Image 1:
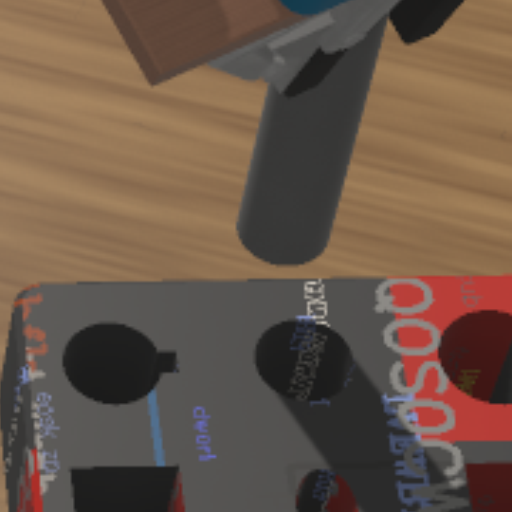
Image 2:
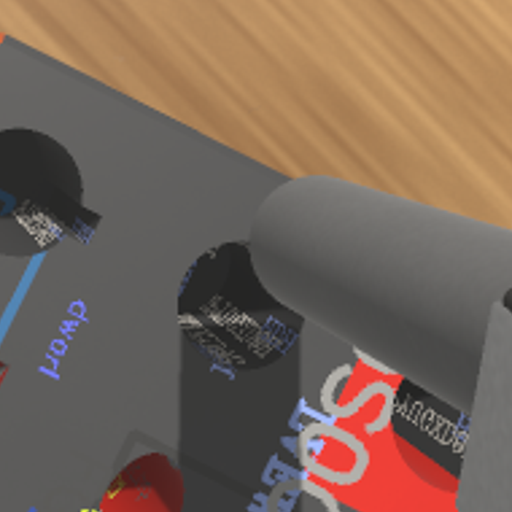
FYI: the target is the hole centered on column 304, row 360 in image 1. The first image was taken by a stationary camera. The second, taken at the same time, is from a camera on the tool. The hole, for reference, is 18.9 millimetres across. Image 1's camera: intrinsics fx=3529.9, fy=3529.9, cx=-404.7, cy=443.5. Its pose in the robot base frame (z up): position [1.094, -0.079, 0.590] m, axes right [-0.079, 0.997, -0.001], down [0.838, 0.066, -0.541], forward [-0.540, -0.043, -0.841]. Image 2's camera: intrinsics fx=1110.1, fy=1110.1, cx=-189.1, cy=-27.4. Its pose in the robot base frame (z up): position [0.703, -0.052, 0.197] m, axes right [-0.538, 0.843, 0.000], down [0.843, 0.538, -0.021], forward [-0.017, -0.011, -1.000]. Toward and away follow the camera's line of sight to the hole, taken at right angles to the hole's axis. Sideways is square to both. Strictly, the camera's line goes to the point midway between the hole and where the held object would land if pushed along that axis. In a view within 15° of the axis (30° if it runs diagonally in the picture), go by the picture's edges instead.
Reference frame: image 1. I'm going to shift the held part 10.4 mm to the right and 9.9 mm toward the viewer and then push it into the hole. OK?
Yes. It's already straight, so go ahead.

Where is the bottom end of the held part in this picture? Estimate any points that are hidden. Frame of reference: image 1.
(281, 235)

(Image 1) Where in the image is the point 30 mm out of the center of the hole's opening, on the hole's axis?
(331, 268)

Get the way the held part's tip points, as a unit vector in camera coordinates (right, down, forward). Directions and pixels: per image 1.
[0.01, 0.56, 0.83]

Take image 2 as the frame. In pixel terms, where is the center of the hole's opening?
(241, 305)

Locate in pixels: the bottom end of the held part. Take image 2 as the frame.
(311, 241)

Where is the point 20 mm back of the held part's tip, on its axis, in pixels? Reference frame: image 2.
(394, 278)

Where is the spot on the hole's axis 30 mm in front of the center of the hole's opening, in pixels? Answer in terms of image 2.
(338, 375)

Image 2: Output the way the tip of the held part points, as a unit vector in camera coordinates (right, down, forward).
[0.00, 0.04, 1.00]

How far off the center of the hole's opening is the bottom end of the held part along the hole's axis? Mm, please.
22.7 mm

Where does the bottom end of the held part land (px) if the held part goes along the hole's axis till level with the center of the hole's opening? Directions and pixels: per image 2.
(241, 207)

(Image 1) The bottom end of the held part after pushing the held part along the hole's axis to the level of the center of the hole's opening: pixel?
(262, 305)
